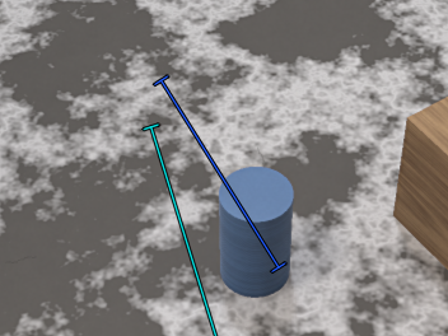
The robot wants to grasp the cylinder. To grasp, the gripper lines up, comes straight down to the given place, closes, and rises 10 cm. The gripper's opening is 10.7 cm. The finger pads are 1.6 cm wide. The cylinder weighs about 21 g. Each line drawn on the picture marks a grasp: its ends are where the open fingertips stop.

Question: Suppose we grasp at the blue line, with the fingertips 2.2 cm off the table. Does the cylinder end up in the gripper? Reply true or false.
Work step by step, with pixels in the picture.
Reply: Open fingertips: [161, 80] and [278, 267]
Way in: clear.
The fingers overlap it by 2.1 cm from their tips.
Width at the pads: 2.5 cm
Once gripped, the pads press on it head-on.
Weight: about 21 g
Center of mass: [255, 233], 0.0 cm horizontally from the middle of where it's gripped
The pads can hold that.
Answer: true
